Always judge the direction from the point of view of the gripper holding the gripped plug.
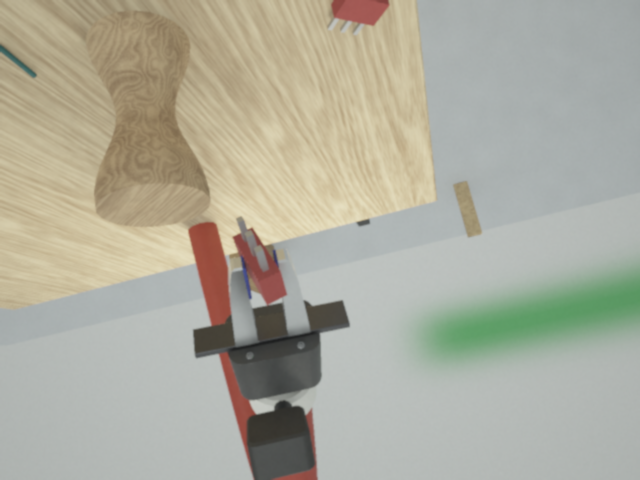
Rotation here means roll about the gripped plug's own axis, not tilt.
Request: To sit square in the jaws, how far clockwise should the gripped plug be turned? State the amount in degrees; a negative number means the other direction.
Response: -17
